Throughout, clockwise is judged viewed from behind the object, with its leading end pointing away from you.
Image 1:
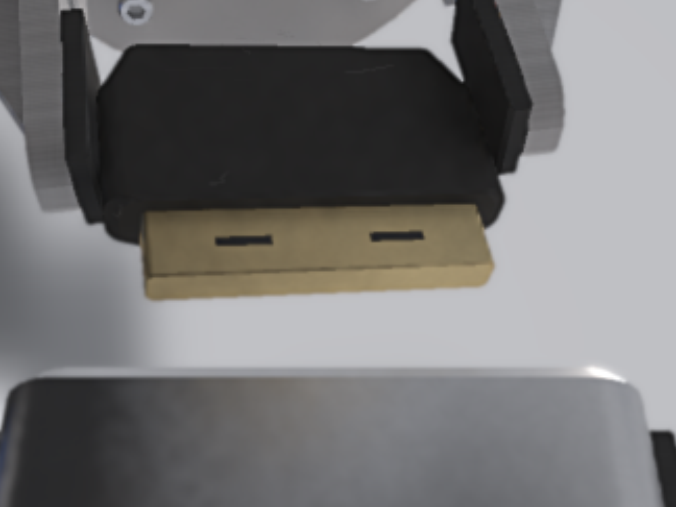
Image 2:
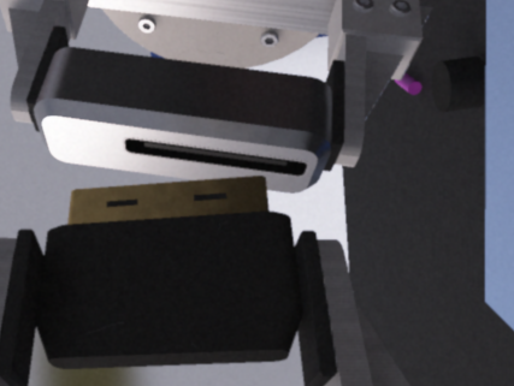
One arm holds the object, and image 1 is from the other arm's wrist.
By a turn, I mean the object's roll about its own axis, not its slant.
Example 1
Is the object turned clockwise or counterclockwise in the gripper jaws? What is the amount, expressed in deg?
Counterclockwise, 8°
